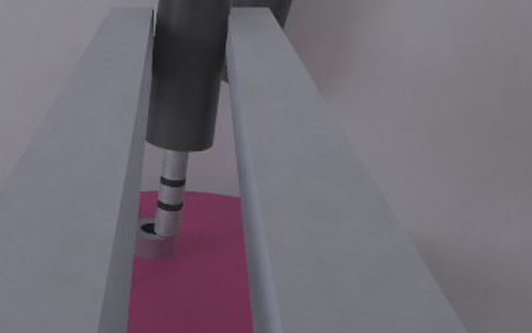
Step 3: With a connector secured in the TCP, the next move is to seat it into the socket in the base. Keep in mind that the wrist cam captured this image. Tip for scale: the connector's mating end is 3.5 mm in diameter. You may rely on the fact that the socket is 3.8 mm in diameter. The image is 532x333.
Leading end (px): (166, 234)
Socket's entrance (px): (153, 228)
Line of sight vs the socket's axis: 66 degrees
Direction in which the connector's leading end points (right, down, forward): [-0.12, 0.98, 0.14]
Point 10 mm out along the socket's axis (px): (160, 163)
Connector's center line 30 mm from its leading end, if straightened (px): (188, 25)
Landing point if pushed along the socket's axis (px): (164, 251)

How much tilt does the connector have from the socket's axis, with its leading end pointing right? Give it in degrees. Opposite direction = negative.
-1

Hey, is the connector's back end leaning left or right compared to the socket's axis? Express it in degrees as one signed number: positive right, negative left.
1

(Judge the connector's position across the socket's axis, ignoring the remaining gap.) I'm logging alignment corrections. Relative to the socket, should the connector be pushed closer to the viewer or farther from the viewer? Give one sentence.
It should be pushed farther from the viewer.

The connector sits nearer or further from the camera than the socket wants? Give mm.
Nearer, 7.3 mm.
